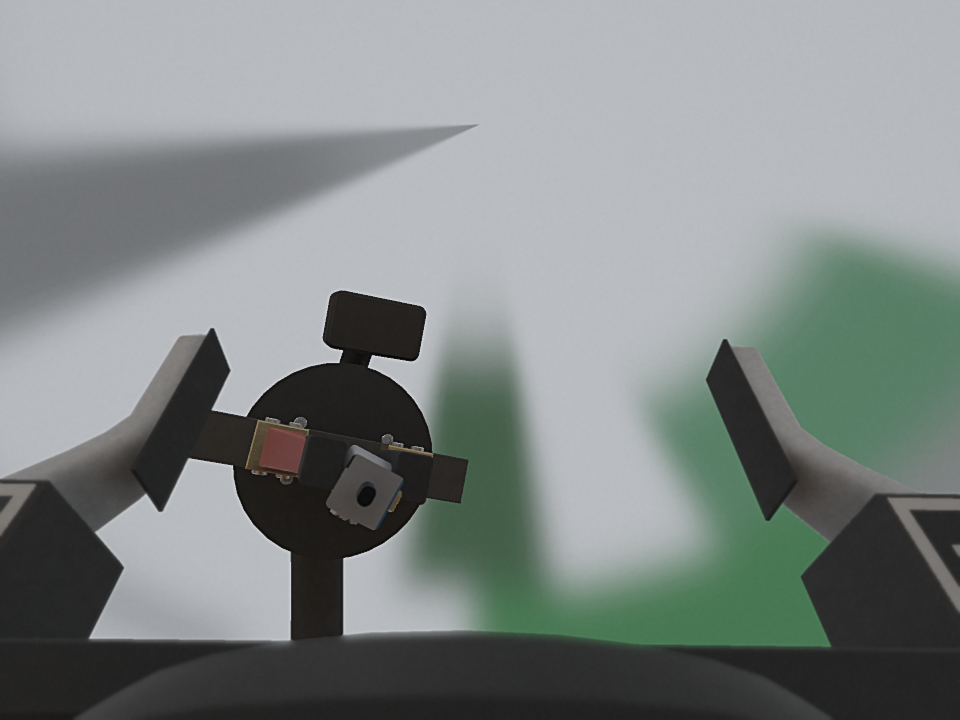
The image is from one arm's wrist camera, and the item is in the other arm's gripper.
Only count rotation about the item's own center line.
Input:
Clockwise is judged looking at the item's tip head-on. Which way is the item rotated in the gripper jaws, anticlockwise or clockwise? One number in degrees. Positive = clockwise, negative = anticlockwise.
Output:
17
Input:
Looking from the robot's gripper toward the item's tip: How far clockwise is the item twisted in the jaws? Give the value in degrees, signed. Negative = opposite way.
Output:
-17
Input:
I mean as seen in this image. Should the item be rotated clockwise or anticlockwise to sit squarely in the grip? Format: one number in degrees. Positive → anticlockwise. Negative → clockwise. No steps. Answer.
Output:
17
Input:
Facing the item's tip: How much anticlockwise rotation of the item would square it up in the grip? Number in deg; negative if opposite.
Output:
17
